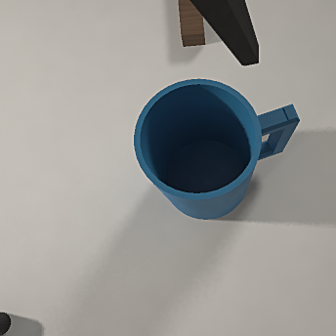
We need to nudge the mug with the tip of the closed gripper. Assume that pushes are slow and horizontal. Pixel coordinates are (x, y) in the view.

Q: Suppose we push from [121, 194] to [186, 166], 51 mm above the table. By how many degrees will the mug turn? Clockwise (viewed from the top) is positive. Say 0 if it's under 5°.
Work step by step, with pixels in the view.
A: In the view, it goes mostly right.
The center of mass is at [211, 160].
The push's line passes through the center of mass.
Pushing right, through the center of mass, slides it with almost no turn.
Answer: 0
